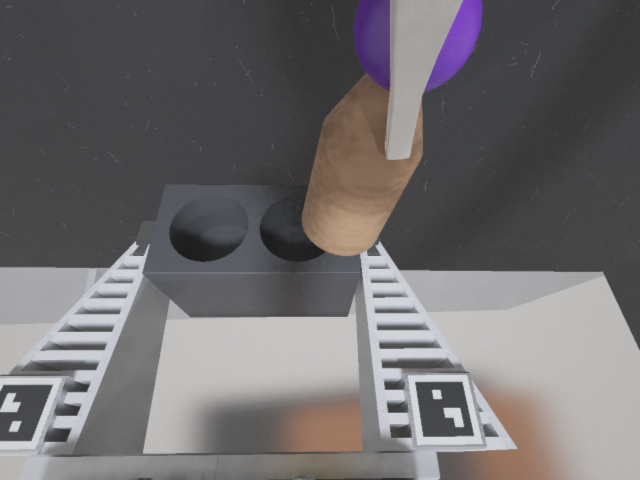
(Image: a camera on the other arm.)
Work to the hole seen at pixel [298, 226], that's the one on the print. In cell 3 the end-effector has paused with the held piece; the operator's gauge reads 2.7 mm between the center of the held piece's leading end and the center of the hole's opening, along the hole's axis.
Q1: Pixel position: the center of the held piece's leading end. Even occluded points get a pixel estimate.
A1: (340, 223)
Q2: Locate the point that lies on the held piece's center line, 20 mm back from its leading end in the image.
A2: (356, 180)
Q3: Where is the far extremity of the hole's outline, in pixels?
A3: (300, 195)
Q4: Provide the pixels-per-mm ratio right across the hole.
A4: 3.0
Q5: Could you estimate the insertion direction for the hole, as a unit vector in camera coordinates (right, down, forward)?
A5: [-0.02, 0.49, 0.87]
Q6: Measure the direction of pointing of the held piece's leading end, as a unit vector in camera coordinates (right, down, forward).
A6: [-0.19, 0.58, 0.80]
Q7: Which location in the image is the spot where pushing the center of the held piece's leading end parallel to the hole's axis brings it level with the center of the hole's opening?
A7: (339, 228)
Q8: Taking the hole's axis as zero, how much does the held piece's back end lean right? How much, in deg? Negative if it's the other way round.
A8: 10
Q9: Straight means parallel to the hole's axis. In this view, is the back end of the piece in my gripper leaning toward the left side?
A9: No
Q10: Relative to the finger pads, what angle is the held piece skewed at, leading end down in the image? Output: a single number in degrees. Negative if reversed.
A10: 11
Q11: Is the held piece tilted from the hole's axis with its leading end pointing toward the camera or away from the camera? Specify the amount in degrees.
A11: 7 deg toward
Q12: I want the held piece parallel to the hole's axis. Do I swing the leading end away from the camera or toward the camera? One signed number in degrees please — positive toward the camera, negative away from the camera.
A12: -7
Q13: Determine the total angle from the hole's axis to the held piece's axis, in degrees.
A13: 12
